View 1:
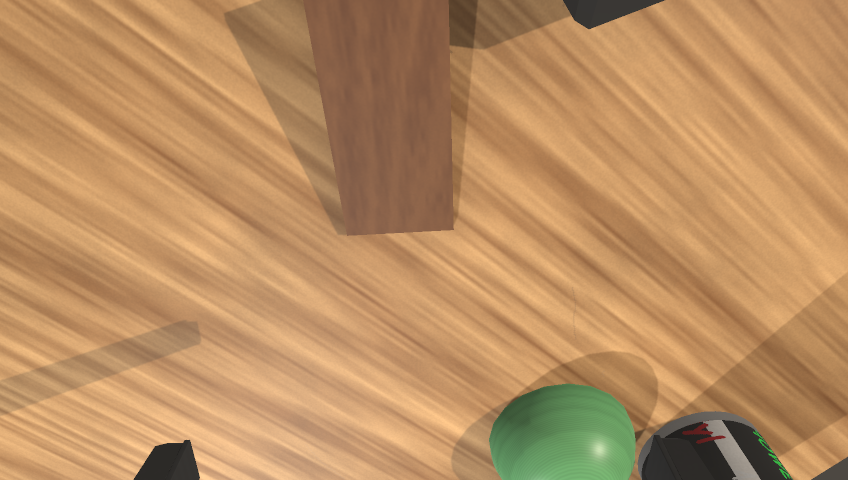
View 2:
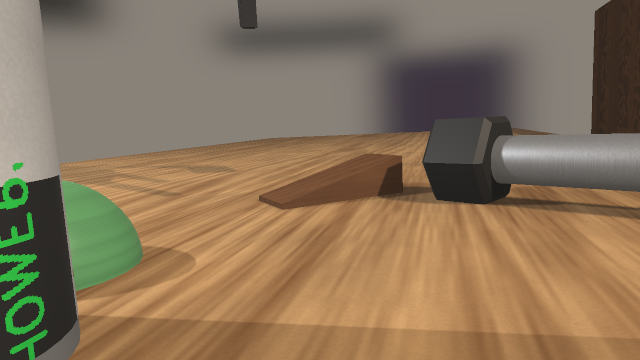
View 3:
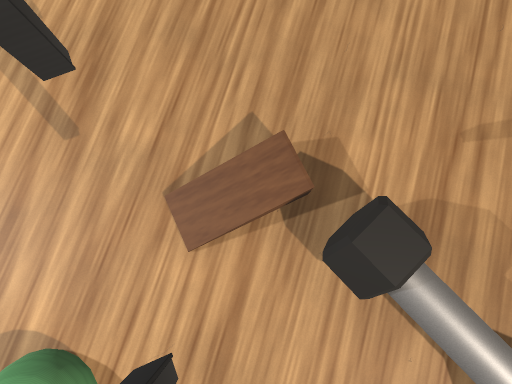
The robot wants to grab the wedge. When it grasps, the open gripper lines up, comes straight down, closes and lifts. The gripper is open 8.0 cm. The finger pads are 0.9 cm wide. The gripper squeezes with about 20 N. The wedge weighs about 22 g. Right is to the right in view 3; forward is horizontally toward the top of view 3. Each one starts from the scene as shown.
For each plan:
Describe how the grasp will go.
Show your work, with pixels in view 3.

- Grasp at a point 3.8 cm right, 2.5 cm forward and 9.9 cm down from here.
Open fingertips: [227, 131] and [279, 251]
Their height above the table: 0.4 cm
Way in: clear.
The fingers overlap it by 1.2 cm from their tips.
Width at the pads: 3.6 cm
Once gripped, the pads press on it head-on.
Weight: about 22 g
Center of mass: [251, 186], 0.0 cm horizontally from the middle of where it's gripped
The pads can hold that.
Answer: It's held firmly, and lifts cleanly.

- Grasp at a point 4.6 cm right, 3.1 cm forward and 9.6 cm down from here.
Open fingertips: [240, 120] and [294, 241]
Their height above the table: 0.7 cm
Way in: clear.
The fingers overlap it by 1.2 cm from their tips.
Width at the pads: 3.6 cm
Once gripped, the pads press on it head-on.
Weight: about 22 g
Center of mass: [251, 186], 1.0 cm horizontally from the middle of where it's gripped
The pads can hold that.
Answer: It's held firmly, and lifts cleanly.

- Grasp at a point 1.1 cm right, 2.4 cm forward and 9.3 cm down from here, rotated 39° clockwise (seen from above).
Open fingertips: [183, 255] and [226, 126]
Their height above the table: 1.0 cm
Way in: clear.
The fingers overlap it by 0.2 cm from their tips.
They meet a corner or a slope.
That's too steep for friction to hold.
Answer: It slips out of the fingers as they lift.

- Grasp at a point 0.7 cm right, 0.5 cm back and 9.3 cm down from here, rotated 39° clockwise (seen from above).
Open fingertips: [174, 311] and [219, 172]
Their height above the table: 1.0 cm
Way in: a finger hits the wedge at [227, 166].
Answer: A finger hits the wedge on the way in.

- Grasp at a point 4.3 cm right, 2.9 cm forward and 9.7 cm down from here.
Open fingertips: [236, 124] and [289, 244]
Their height above the table: 0.6 cm
Way in: clear.
The fingers overlap it by 1.2 cm from their tips.
Width at the pads: 3.6 cm
Once gripped, the pads press on it head-on.
Weight: about 22 g
Center of mass: [251, 186], 0.7 cm horizontally from the middle of where it's gripped
The pads can hold that.
Answer: It's held firmly, and lifts cleanly.
